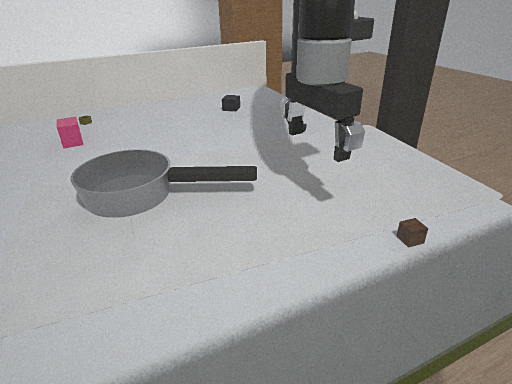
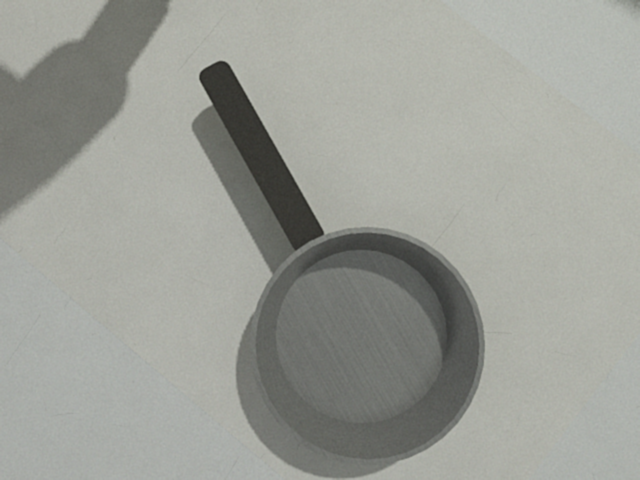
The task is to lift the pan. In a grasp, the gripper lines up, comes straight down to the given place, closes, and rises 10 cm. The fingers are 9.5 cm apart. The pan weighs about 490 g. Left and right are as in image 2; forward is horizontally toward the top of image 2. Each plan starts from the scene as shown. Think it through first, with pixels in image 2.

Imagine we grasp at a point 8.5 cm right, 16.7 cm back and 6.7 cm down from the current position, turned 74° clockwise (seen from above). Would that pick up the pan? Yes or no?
Open fingertips: [229, 186] and [364, 222]
Their height above the table: 1.7 cm
Way in: a finger hits the pan at [365, 231].
Answer: No

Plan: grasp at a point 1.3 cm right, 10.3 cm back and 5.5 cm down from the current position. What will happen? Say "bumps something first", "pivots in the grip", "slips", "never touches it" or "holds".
Open fingertips: [149, 166] and [227, 47]
Their height above the table: 3.0 cm
Way in: clear.
The fingers overlap it by 1.2 cm from their tips.
Width at the pads: 2.5 cm
Once gripped, the pads press on it about 10° from head-on.
Weight: about 490 g
Center of mass: [355, 324], 18.8 cm horizontally from the middle of where it's gripped
That's more twist than the pads can resist.
Answer: pivots in the grip
